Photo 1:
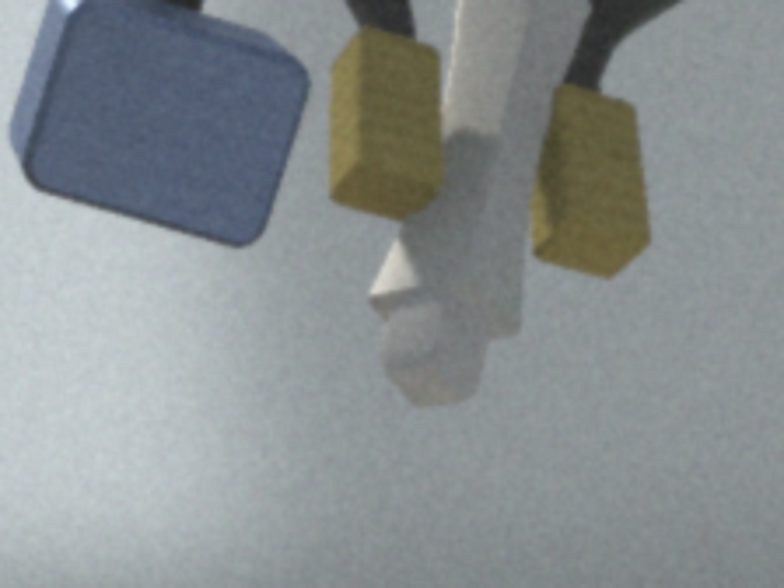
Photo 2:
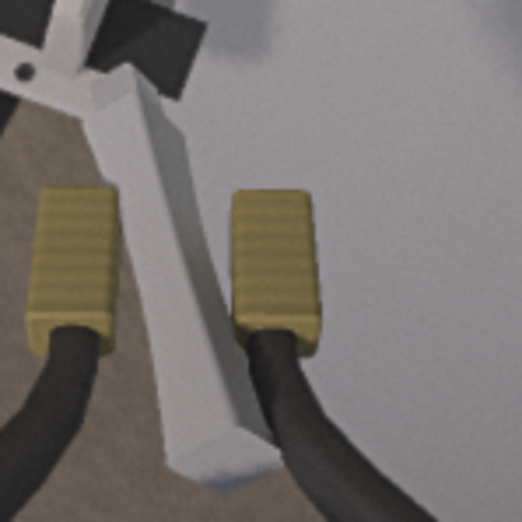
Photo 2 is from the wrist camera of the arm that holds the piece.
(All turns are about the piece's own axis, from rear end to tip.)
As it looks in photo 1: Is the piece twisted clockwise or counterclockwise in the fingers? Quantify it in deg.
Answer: 30° clockwise
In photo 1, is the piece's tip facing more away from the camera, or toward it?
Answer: toward
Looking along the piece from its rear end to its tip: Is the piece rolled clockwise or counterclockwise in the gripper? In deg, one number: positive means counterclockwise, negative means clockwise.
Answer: 30
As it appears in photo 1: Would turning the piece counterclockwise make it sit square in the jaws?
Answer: yes
